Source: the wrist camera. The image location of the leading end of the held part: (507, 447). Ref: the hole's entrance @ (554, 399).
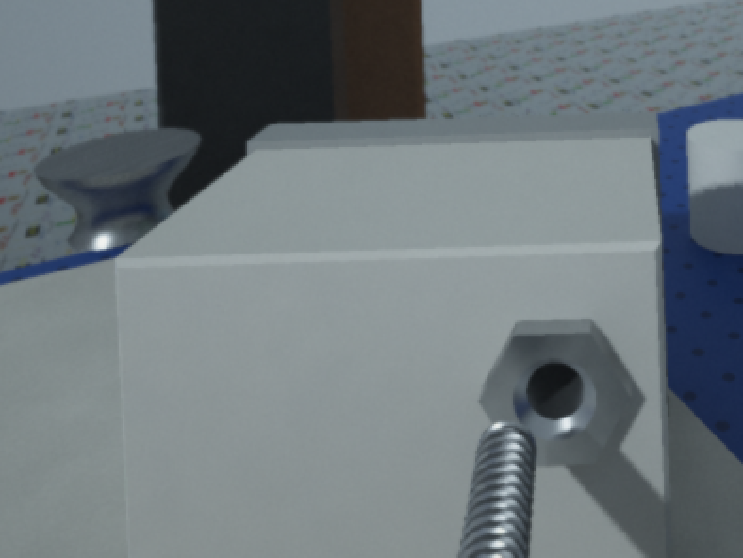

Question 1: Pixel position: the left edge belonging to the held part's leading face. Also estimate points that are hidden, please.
(478, 443)
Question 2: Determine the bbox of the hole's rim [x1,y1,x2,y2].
[525, 370, 583, 428]
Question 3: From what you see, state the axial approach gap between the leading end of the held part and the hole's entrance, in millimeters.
11
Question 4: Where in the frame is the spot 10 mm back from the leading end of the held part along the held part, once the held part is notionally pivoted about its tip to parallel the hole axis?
(494, 510)
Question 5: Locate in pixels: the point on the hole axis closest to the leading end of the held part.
(547, 456)
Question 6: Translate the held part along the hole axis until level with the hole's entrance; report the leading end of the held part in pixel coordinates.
(518, 391)
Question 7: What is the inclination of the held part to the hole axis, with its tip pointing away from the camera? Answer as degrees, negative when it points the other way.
-2
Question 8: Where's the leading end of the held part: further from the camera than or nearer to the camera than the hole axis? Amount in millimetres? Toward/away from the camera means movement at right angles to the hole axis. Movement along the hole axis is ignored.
0 mm
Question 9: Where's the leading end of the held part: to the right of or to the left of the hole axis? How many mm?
5 mm left
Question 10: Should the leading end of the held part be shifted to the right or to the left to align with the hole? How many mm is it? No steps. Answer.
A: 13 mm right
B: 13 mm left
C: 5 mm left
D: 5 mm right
D
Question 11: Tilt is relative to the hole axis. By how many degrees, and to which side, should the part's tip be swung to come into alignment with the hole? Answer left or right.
3 degrees, right
